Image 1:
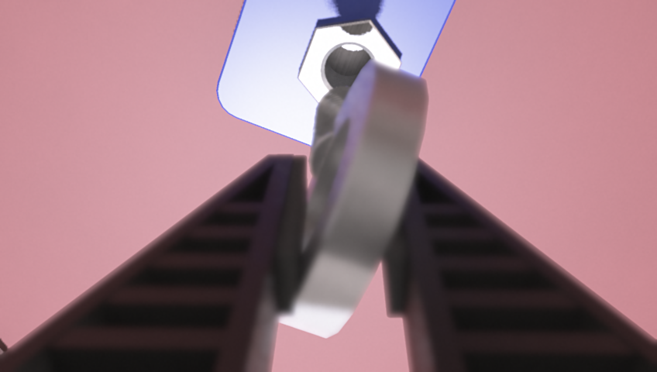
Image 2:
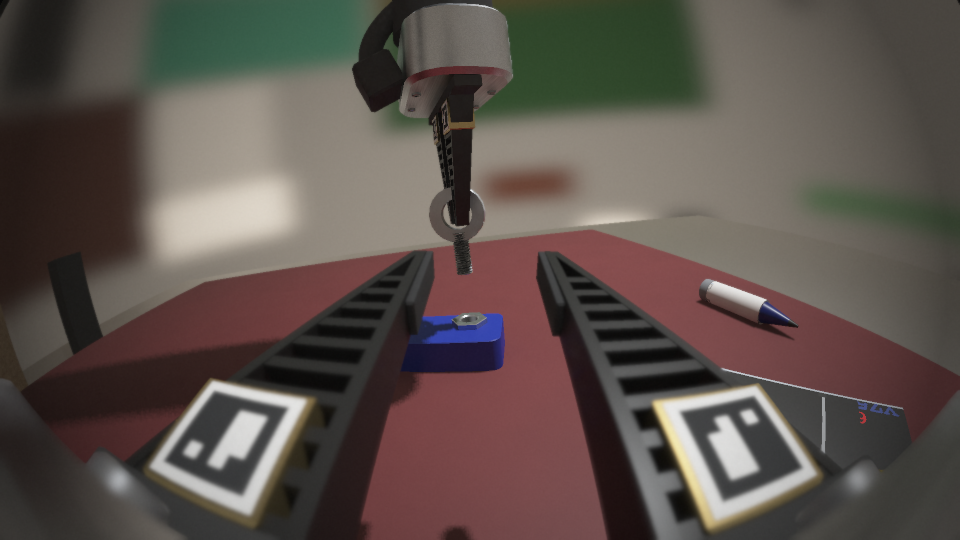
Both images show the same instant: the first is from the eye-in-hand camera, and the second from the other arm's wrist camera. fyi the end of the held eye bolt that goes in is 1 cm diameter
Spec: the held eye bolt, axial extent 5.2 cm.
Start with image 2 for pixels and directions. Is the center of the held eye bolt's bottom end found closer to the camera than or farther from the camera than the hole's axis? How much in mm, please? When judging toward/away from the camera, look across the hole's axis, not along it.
closer, 1.0 mm
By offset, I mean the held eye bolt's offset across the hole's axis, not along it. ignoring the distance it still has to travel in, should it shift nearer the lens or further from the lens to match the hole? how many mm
further from the lens, 1.0 mm
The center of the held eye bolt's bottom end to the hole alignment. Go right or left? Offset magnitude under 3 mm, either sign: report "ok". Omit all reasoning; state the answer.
ok
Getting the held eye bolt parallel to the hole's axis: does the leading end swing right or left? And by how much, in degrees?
left, 1 degree
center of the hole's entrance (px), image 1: [349, 70]
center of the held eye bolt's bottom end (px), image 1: [344, 113]
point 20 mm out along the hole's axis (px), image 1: [350, 95]
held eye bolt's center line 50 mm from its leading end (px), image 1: [346, 252]
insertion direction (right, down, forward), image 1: [0.02, -0.40, 0.92]
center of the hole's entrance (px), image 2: [469, 318]
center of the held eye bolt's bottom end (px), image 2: [464, 273]
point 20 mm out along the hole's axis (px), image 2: [465, 288]
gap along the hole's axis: 29.9 mm
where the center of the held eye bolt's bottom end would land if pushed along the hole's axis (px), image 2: [470, 318]
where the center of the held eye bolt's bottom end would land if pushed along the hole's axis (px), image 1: [344, 72]
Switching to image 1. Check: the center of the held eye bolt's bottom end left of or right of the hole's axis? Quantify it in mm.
left, 1.1 mm
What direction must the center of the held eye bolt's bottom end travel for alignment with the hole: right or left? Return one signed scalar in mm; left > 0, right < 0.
-1.1
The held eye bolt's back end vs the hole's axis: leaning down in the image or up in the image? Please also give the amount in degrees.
up, 1 degree
